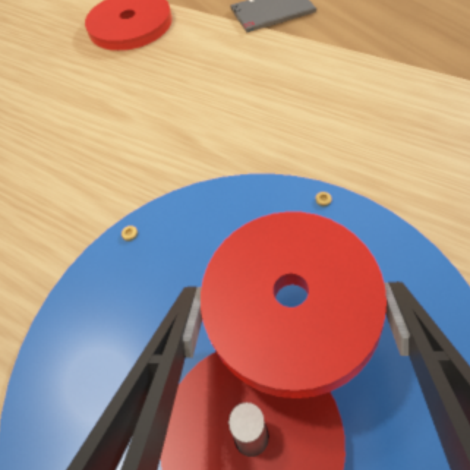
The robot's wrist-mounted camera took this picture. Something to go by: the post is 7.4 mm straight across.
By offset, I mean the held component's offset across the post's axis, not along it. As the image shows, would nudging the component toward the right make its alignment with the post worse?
Yes
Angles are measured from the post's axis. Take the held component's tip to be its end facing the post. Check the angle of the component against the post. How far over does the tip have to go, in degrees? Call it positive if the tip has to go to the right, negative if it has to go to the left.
-2°
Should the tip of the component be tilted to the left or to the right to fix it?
The tip should be tilted to the left.
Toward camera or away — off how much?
23 mm away from the camera.
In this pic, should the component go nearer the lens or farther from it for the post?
Nearer
